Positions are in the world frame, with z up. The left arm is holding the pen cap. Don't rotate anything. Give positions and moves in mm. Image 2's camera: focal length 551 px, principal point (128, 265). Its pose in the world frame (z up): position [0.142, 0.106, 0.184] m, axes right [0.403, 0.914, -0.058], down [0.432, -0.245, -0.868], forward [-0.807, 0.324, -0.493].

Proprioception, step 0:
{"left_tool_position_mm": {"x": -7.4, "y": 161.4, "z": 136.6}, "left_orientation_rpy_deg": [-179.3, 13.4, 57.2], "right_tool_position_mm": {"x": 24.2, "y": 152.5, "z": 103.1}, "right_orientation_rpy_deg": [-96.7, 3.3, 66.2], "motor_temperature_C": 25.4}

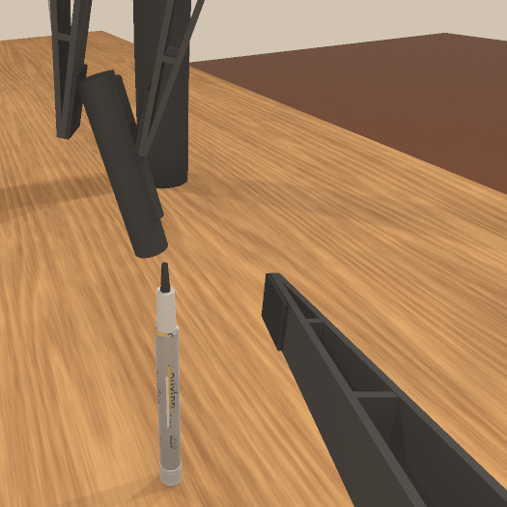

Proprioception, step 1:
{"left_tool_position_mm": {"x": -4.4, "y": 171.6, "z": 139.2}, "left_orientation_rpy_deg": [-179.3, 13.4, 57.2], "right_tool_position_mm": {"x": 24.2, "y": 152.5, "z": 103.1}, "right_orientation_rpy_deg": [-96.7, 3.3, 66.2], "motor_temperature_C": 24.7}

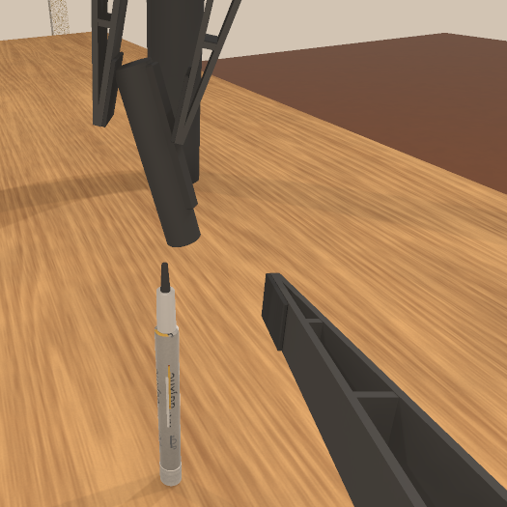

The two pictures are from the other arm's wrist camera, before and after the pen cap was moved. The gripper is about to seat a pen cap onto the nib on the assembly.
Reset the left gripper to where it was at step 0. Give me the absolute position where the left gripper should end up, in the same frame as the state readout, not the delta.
{"x": -7.4, "y": 161.4, "z": 136.6}

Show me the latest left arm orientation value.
[-179.3, 13.4, 57.2]

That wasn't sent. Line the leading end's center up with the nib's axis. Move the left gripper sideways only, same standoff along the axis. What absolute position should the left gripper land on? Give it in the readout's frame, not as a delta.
{"x": 0.4, "y": 162.1, "z": 139.2}
